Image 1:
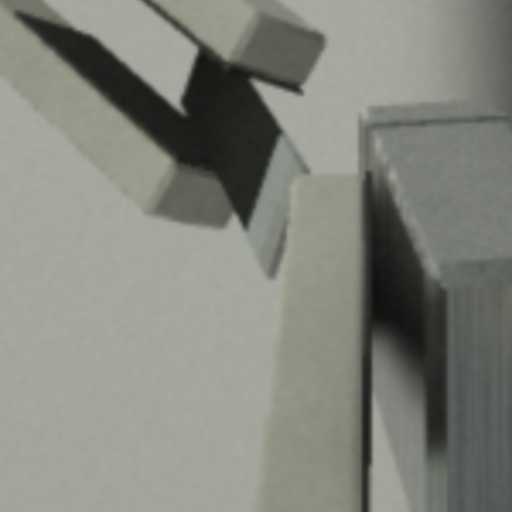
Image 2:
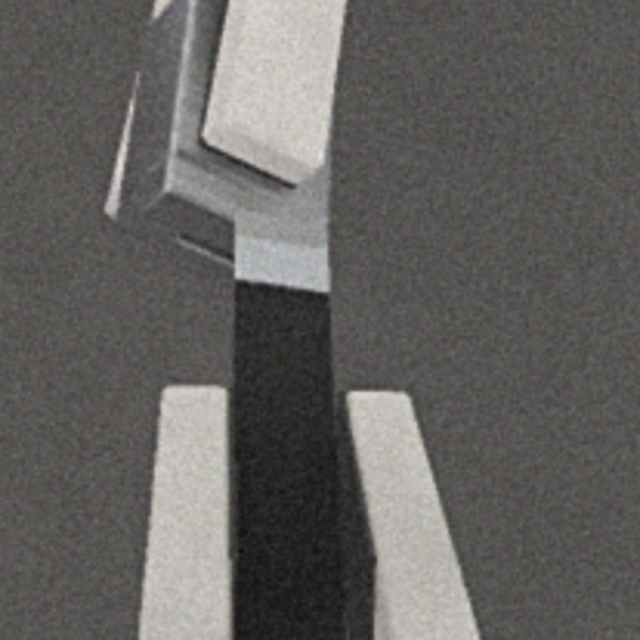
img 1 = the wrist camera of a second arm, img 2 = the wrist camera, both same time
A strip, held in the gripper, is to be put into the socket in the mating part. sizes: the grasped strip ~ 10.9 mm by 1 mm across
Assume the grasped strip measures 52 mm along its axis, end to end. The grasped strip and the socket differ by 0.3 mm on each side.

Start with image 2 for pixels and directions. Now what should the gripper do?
Swing the strip's back end 3° left and 6° farther from the camera, pivoting on its tip. Roll it 20° clockwise, as seen from its back end. Move the strip 7.1 mm left and 11.7 mm farther from the camera. Then push it straight in.

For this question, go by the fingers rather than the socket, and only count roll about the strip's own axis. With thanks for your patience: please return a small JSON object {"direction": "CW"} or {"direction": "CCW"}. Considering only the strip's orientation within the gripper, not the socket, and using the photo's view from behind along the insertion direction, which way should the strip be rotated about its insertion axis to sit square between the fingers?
{"direction": "CCW"}

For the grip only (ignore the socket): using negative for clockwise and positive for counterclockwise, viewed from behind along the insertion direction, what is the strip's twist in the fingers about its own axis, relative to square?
-11°

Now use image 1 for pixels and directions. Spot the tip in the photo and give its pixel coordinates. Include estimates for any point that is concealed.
(288, 224)

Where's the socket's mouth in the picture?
(428, 223)

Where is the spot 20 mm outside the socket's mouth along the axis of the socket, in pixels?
(394, 148)

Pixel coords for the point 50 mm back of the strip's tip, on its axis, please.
(198, 65)

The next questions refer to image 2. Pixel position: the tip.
(280, 219)

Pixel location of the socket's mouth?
(219, 254)

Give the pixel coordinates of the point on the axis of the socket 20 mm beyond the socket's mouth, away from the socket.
(205, 403)

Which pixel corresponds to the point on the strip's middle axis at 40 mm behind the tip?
(286, 536)

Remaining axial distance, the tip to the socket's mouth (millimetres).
2.6 mm

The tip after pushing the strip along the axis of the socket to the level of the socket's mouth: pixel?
(282, 201)

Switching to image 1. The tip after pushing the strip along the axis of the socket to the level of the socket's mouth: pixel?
(291, 235)
